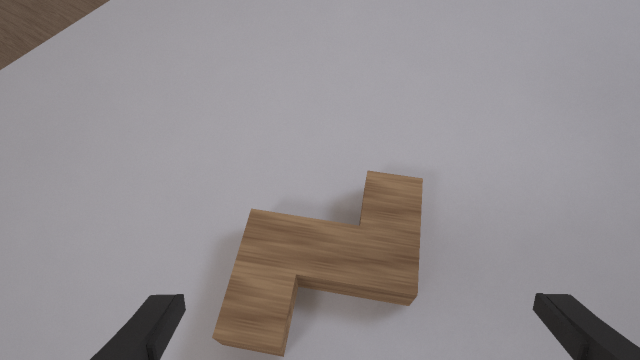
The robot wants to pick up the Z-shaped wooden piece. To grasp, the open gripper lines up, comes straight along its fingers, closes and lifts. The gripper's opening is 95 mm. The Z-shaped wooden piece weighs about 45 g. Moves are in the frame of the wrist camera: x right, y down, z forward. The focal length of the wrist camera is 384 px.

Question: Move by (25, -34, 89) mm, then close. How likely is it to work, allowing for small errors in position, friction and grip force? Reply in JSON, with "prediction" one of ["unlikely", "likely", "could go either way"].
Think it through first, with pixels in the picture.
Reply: Open fingertips: (297, 178) and (485, 177)
Their height above the table: 17 mm
Way in: clear.
The fingers overlap it by 6 mm from their tips.
Width at the pads: 28 mm
Once gripped, the pads press on it about 5° from head-on.
Weight: about 45 g
Center of mass: (328, 256)
The pads can hold that.
Answer: {"prediction": "likely"}

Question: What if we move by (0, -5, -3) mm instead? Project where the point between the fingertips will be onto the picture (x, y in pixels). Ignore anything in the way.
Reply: (360, 286)

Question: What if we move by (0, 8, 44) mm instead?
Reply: (347, 287)
